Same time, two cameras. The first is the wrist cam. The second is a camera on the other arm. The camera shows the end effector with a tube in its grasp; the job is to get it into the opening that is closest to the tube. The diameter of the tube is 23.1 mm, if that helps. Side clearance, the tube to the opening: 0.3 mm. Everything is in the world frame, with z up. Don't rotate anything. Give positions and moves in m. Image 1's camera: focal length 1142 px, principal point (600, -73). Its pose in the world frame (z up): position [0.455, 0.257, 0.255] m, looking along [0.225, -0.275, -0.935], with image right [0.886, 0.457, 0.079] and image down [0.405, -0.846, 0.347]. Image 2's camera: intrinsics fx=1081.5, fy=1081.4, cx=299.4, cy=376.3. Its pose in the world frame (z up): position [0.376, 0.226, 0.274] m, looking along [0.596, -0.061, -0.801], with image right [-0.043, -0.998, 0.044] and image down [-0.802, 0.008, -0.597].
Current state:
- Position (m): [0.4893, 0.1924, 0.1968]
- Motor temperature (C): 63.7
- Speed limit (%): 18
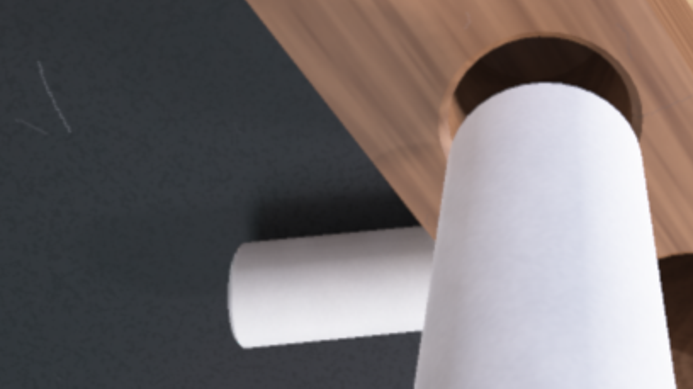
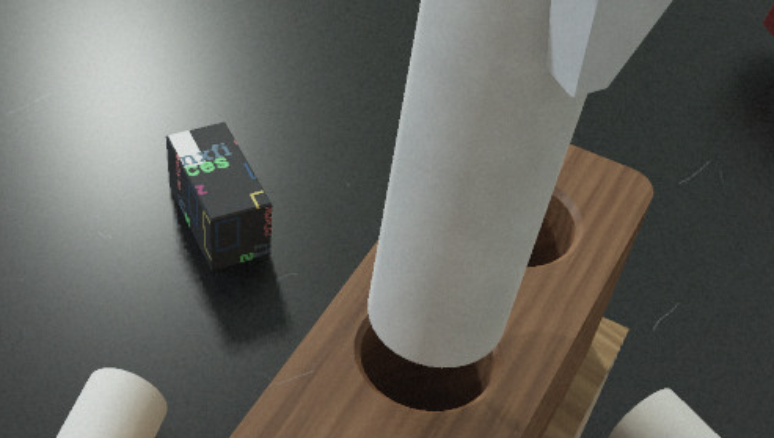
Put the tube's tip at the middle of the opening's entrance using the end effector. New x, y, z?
[0.4892, 0.1922, 0.1869]
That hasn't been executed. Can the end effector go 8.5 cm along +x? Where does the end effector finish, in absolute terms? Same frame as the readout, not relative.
[0.5743, 0.1924, 0.1968]
